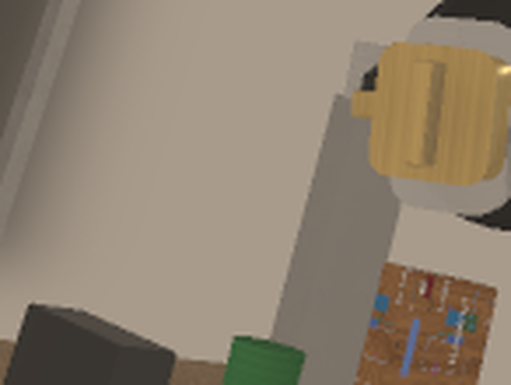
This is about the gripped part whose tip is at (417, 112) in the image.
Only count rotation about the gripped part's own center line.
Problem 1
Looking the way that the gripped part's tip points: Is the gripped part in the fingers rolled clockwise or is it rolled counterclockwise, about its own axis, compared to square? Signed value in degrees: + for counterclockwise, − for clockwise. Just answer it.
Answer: -6

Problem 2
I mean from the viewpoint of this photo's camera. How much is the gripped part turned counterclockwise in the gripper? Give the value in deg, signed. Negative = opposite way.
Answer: 6
